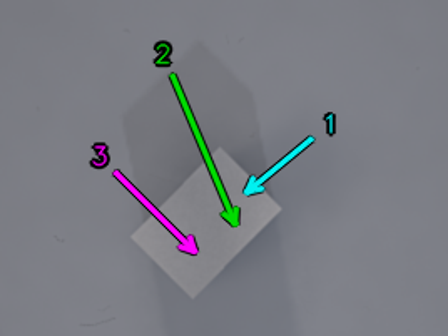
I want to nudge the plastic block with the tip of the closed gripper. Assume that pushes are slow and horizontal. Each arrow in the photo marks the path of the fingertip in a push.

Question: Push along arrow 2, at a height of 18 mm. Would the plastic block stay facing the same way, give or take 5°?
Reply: No
